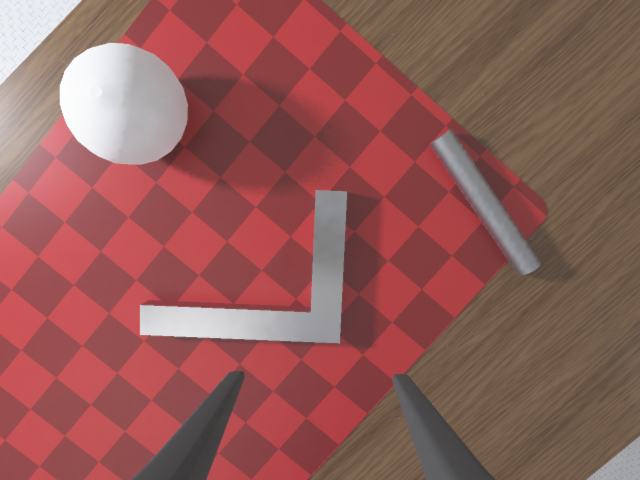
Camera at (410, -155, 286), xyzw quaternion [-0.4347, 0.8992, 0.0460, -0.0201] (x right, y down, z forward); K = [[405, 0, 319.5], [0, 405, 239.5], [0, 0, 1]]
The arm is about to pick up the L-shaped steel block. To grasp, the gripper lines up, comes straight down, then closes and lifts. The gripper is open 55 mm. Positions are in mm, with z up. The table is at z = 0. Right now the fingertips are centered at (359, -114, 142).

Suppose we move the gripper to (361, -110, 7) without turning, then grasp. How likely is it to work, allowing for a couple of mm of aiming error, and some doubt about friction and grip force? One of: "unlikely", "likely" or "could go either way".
could go either way
